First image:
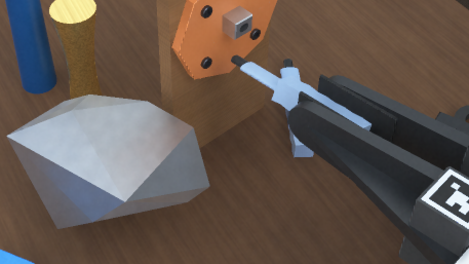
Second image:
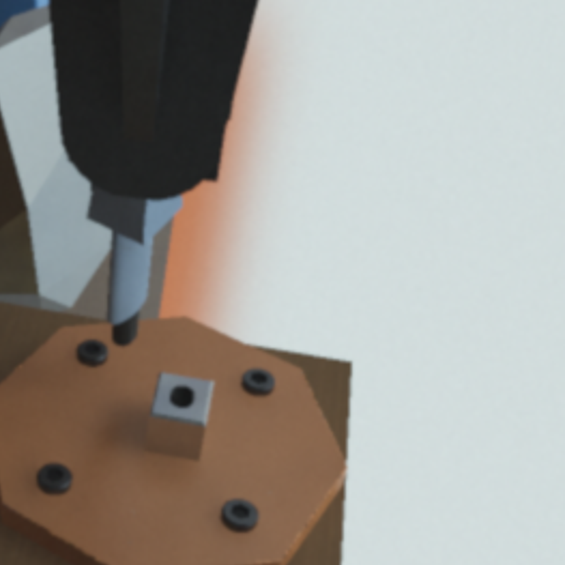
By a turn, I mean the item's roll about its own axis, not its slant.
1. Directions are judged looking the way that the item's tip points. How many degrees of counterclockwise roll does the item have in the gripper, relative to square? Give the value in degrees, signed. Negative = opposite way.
-24

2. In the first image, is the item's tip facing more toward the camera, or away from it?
away
